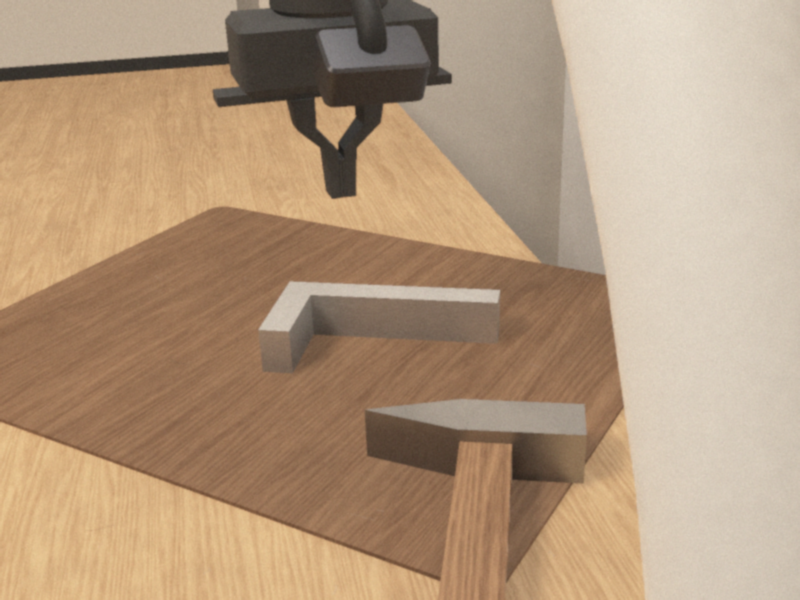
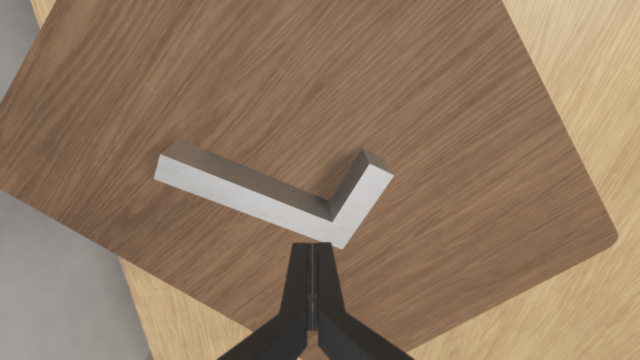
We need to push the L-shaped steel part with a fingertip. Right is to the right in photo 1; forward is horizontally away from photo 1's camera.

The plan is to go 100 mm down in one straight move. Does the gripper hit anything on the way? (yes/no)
no
